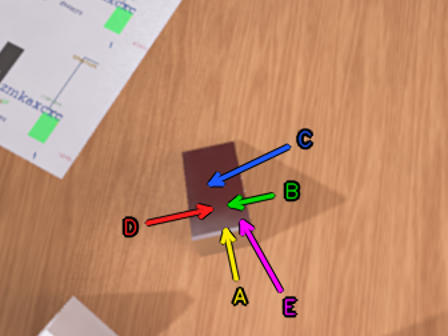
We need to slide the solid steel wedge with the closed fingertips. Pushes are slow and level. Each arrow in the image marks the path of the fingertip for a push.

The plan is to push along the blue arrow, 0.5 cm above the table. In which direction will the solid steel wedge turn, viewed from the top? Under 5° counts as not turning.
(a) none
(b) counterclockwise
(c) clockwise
b
